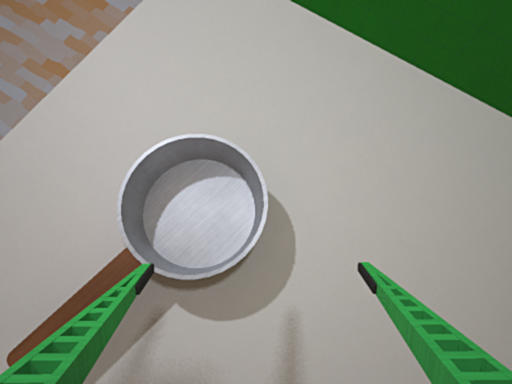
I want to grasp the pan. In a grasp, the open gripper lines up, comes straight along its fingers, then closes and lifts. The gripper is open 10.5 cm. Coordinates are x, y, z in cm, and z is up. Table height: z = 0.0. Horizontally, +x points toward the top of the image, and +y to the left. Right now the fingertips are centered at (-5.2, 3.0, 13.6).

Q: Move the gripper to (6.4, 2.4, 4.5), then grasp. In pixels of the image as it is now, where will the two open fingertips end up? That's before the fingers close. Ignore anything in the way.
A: (204, 142) and (322, 141)

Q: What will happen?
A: The fingers miss it, and close on air.
